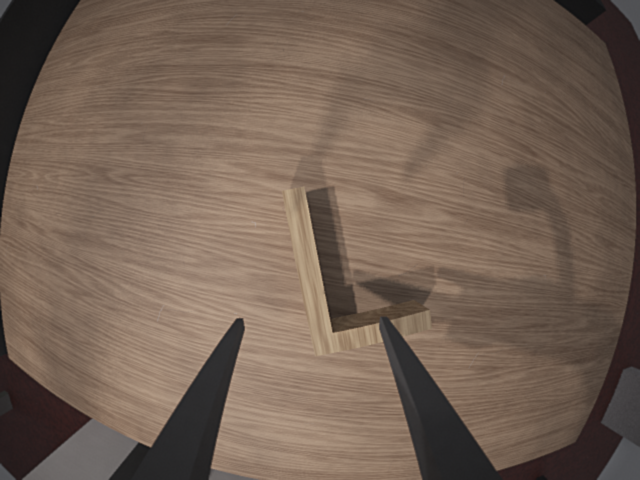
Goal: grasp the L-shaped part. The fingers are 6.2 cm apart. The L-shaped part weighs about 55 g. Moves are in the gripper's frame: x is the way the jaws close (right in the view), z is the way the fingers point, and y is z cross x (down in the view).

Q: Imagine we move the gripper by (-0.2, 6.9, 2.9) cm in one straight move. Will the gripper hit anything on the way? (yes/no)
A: no
